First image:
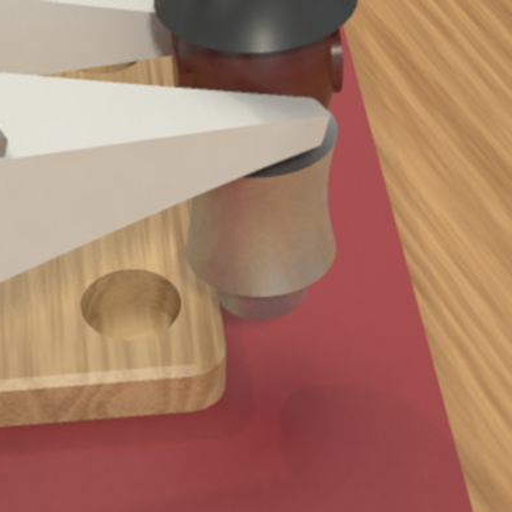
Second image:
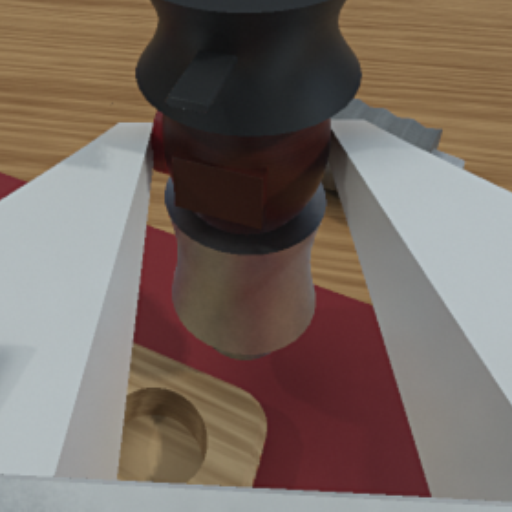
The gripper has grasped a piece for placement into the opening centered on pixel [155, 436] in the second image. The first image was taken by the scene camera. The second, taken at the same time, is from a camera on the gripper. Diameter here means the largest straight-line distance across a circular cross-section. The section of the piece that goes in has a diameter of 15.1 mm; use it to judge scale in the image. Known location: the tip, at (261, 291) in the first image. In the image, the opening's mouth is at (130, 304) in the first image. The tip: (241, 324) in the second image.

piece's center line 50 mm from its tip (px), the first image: (255, 29)
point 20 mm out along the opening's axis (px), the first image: (126, 217)
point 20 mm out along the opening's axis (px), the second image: (159, 367)
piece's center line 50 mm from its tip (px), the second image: (245, 98)
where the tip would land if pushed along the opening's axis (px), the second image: (237, 350)
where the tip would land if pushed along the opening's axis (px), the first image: (260, 325)
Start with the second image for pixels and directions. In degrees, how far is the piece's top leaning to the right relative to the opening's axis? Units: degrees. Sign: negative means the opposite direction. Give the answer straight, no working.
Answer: -5
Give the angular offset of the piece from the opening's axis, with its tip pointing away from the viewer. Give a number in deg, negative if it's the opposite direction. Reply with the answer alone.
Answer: 0
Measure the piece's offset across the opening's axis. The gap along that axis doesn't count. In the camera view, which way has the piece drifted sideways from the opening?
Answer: To the right
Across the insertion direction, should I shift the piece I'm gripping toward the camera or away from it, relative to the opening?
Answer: I should shift it toward the camera.
